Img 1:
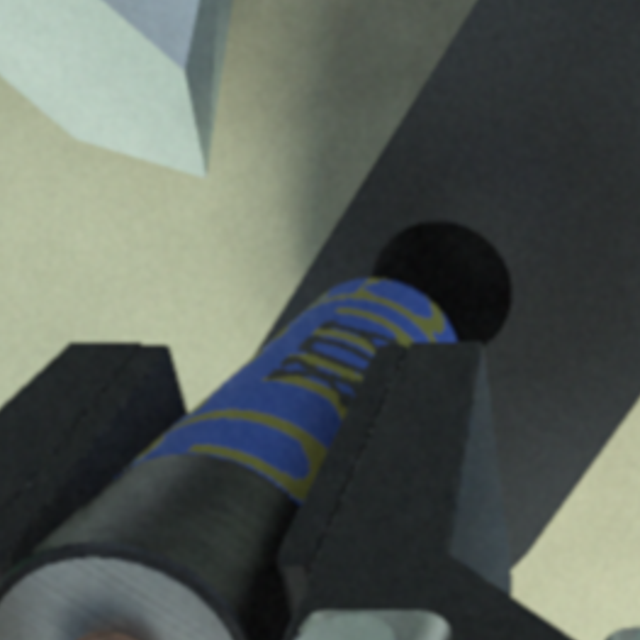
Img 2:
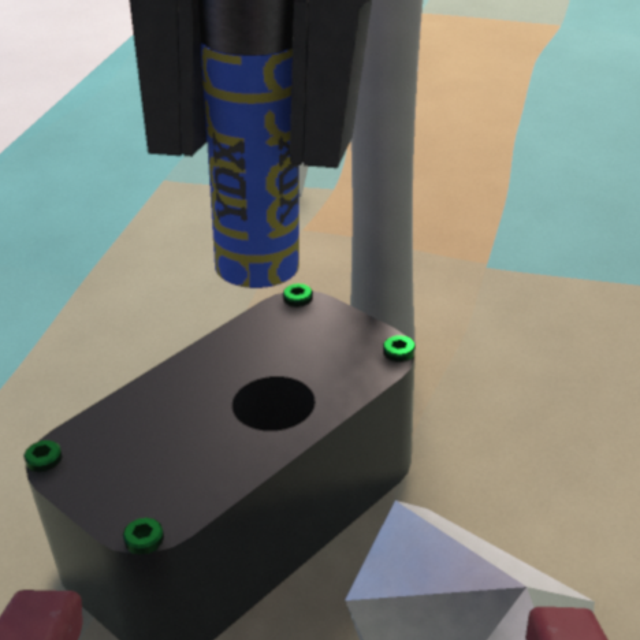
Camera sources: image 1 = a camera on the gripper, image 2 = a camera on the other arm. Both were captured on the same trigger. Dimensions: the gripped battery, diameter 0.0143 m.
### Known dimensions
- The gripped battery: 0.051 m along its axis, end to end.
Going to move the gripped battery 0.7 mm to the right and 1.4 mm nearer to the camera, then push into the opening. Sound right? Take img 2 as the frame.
Not yet. That move goes the wrong way. Swing the gripped battery's back end 3.1° to the left, pivoting on its leading end. Shift the gripped battery 0.7 mm to the right and 1.4 mm further from the camera. Then slide it straight in.
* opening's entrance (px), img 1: (441, 290)
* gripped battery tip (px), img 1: (380, 355)
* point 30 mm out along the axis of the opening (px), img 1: (382, 365)
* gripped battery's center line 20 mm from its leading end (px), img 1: (307, 442)
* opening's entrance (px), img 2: (273, 402)
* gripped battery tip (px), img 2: (257, 267)
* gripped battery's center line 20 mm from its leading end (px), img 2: (253, 157)
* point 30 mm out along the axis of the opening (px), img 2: (261, 271)
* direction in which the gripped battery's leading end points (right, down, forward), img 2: [-0.03, 0.78, 0.62]
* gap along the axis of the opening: 32.0 mm
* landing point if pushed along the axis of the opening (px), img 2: (270, 408)
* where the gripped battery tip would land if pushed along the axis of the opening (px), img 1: (444, 277)

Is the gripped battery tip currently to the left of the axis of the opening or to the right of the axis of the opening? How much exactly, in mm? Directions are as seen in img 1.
0.4 mm right
